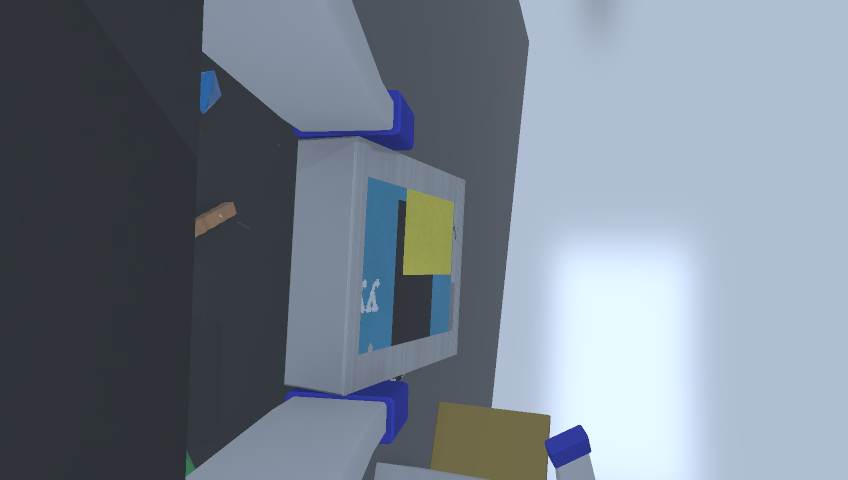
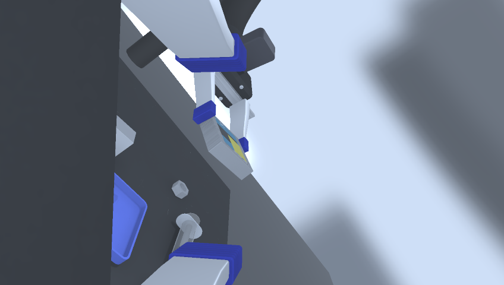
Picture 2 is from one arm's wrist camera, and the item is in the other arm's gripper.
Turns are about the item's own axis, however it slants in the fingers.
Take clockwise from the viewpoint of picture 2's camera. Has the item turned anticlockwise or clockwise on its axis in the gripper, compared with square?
anticlockwise

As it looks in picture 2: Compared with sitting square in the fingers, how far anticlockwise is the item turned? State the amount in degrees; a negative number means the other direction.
+2

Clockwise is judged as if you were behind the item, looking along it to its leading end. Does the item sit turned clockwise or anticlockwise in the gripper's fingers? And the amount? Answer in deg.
clockwise, 2 degrees
